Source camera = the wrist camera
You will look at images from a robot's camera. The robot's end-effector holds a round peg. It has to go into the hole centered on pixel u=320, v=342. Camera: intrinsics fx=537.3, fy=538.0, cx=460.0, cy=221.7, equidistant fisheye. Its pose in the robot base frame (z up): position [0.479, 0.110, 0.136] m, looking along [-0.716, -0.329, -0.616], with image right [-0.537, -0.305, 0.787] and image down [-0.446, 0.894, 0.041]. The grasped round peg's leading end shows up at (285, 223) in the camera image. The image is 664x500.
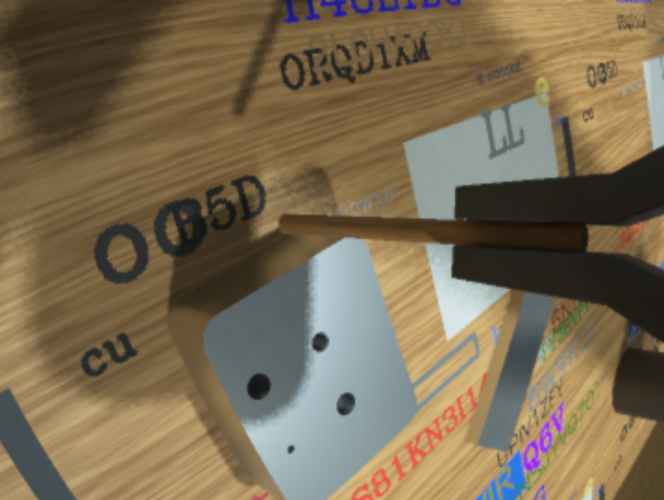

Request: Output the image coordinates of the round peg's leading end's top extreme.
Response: (287, 214)

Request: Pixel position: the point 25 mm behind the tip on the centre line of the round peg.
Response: (371, 228)

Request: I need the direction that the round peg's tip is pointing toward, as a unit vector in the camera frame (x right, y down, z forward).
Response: [-0.86, -0.03, 0.50]

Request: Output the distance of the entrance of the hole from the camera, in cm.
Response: 14.5 cm

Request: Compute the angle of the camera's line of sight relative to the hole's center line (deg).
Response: 39

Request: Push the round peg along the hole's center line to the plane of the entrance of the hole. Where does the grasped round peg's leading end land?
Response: (259, 221)

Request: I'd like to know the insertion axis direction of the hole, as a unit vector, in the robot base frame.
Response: [0.00, 0.00, -1.00]

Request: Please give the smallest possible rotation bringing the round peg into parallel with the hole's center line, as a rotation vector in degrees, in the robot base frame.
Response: [-4, 7, 0]

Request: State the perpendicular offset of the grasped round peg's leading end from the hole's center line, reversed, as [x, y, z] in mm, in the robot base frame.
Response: [-31.1, 20.2, 0.0]

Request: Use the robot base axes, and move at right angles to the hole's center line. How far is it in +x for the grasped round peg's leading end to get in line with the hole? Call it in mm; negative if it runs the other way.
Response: -31.1

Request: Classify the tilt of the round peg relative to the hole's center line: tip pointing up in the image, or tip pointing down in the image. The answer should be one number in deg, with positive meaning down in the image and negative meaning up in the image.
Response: 3

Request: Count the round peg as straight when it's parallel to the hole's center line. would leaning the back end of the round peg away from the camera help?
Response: no

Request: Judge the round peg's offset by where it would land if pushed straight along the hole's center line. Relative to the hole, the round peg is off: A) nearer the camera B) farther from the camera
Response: A

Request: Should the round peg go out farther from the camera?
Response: Yes
